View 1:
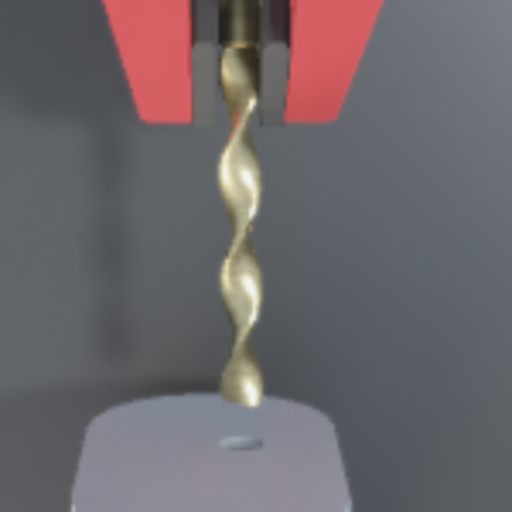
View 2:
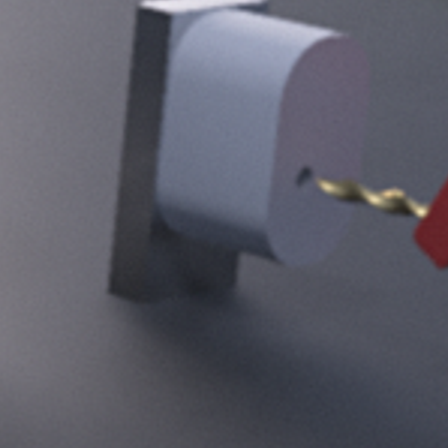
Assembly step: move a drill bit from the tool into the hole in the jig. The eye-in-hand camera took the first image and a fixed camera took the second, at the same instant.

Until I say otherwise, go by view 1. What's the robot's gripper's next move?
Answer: It's lined up and straight, so push it straight in.
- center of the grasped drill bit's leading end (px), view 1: (241, 400)
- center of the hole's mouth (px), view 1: (242, 443)
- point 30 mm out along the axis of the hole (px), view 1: (238, 56)
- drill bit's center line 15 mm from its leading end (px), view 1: (240, 208)
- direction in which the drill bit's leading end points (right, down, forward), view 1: [0.01, 0.99, 0.12]
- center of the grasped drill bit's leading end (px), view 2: (323, 183)
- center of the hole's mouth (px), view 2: (304, 178)
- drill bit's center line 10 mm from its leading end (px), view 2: (380, 199)
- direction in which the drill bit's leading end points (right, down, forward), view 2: [-0.58, -0.27, 0.77]
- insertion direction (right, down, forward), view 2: [-0.58, -0.27, 0.77]
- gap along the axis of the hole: 3.4 mm
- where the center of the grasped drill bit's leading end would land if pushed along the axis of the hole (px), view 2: (304, 178)
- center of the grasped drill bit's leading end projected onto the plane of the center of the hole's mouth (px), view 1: (242, 443)
